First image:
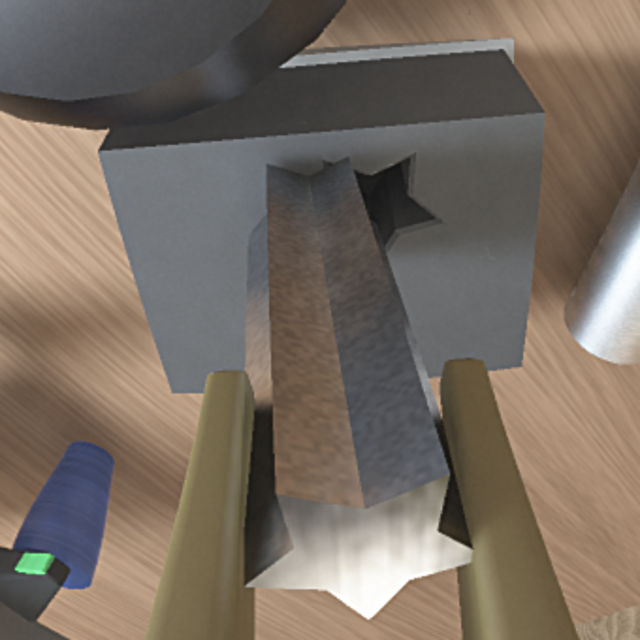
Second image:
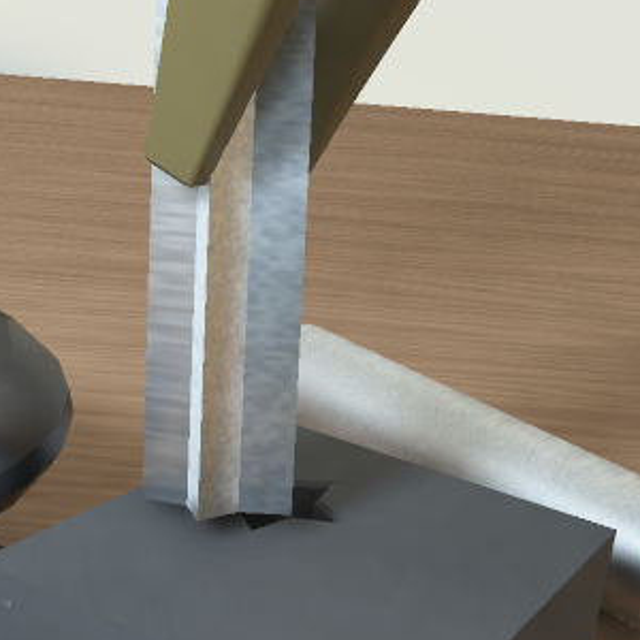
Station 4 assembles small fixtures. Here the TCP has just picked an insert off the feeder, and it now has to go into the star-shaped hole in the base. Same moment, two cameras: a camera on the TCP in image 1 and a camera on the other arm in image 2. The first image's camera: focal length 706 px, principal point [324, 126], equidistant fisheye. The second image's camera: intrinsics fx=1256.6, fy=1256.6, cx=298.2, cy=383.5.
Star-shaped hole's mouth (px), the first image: [372, 209]
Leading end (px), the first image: [311, 211]
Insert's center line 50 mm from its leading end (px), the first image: [333, 350]
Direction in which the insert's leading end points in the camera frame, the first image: [-0.08, -0.32, 0.94]
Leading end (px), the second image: [223, 499]
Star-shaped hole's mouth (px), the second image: [272, 496]
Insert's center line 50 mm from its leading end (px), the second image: [234, 227]
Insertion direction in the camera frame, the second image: [-0.13, 0.94, 0.31]
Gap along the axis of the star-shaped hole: 3 mm
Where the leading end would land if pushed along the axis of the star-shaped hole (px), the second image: [222, 512]
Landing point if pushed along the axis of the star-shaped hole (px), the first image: [311, 204]
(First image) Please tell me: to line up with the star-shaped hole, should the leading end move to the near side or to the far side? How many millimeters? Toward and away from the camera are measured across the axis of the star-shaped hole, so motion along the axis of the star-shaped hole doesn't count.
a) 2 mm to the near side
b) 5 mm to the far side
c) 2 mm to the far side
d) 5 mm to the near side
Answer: c
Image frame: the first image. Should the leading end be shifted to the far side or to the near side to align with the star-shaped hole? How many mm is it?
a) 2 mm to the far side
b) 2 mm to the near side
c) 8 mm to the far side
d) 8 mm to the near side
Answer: a
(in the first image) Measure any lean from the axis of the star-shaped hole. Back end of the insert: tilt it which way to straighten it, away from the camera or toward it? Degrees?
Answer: Away from the camera, 8.1°
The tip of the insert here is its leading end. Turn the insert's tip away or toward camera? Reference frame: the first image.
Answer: toward
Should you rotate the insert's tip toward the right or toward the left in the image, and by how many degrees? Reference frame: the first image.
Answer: Toward the right, 4.6°
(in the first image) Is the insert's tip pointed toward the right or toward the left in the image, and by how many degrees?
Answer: Toward the left, 4.6°
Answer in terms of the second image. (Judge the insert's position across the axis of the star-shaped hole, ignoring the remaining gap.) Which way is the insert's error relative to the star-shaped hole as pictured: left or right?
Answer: Left
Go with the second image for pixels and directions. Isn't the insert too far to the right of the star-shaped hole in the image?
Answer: No
